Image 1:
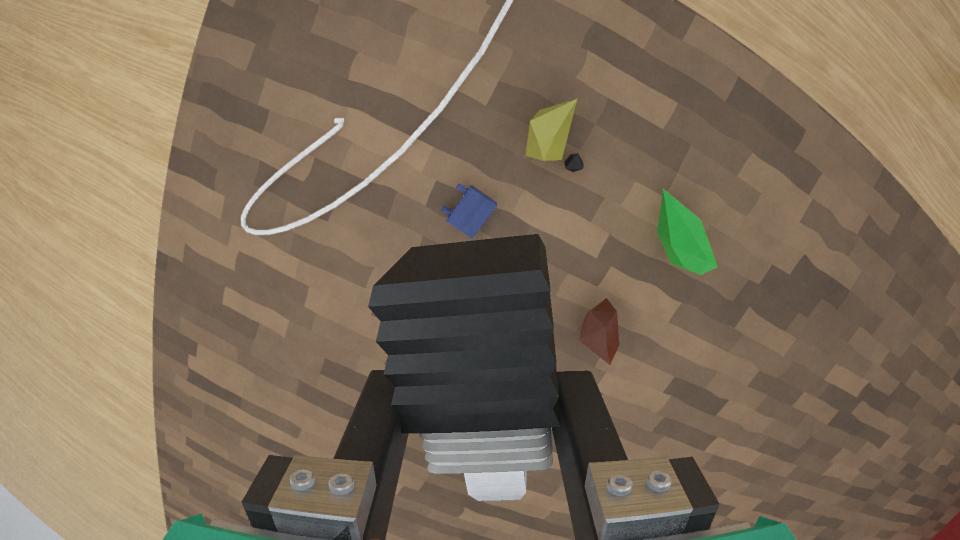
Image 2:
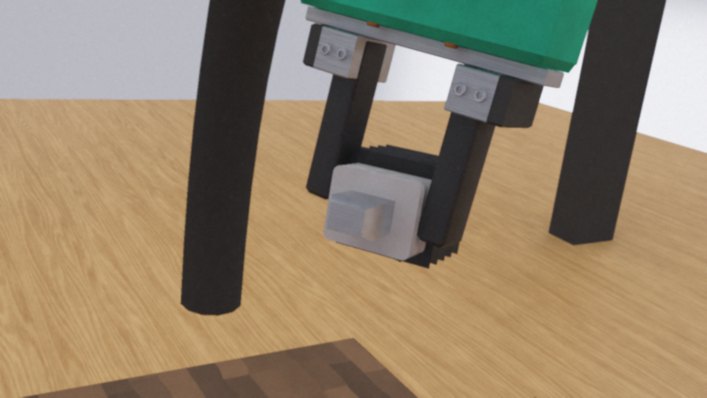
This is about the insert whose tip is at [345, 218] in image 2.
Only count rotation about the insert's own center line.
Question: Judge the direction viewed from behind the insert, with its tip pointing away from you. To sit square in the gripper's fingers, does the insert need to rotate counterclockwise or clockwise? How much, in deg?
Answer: 6° counterclockwise

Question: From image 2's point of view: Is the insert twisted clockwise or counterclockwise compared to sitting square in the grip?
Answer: Counterclockwise

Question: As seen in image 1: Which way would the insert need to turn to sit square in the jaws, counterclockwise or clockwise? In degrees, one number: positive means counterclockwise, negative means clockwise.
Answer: 6

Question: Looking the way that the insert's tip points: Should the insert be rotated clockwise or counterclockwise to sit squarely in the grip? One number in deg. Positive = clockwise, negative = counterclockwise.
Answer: -6

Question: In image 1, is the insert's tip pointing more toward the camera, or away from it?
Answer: Away
